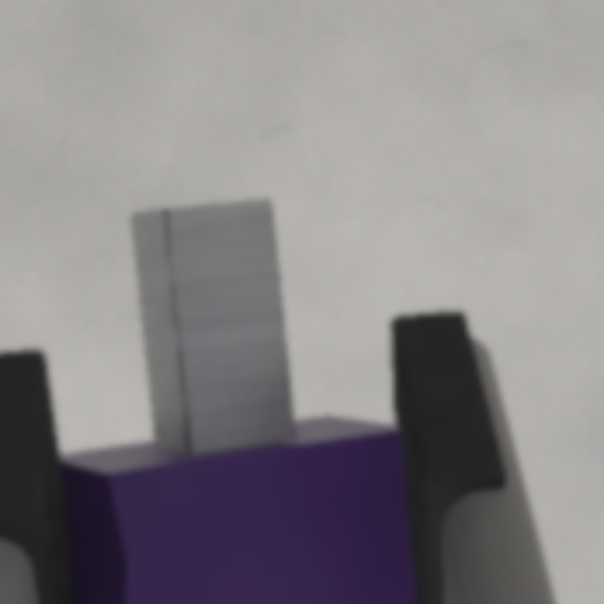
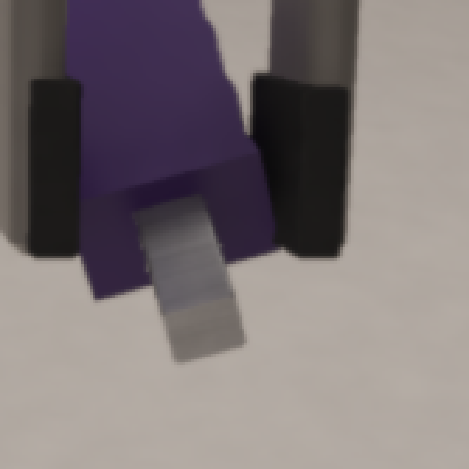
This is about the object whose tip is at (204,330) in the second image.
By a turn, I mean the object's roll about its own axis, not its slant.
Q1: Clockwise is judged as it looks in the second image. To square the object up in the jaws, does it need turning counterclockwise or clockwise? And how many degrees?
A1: clockwise, 20°
